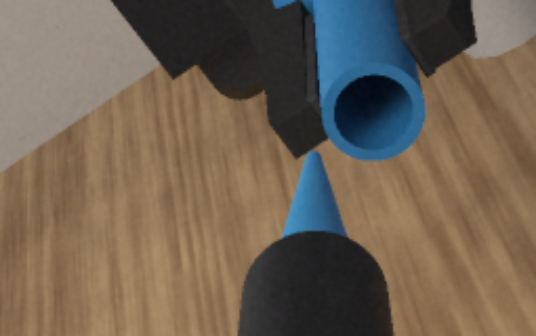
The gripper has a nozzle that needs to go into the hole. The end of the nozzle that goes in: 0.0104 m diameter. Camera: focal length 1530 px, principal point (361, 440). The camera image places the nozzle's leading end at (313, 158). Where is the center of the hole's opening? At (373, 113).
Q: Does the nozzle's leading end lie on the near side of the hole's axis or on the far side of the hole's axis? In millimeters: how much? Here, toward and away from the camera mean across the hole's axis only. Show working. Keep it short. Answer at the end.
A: Tip at (313, 158), hole at (373, 113)
Gap along the axis ≈ 5.5 mm
Pushed straight in, it lands at (312, 142)
Its miss has a component of 22.6 px to the far side
Scale that way ≈ 6.88 px/mm
Offset = 22.6 / 6.88 = 3.3 mm
Answer: far side, 3.3 mm
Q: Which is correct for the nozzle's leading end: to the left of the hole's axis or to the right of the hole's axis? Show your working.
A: Tip at (313, 158), hole at (373, 113)
Gap along the axis ≈ 5.5 mm
Pushed straight in, it lands at (312, 142)
Its miss has a component of 63.5 px left
Scale that way ≈ 7.32 px/mm
Offset = 63.5 / 7.32 = 8.7 mm
Answer: left
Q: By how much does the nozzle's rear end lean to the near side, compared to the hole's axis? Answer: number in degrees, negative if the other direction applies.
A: 8
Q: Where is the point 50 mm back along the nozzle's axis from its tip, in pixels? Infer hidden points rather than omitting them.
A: (315, 294)
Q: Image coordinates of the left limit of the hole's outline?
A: (334, 117)
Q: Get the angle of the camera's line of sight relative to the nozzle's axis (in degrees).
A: 16°
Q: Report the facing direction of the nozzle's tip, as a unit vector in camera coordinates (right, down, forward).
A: [-0.03, -0.45, 0.89]
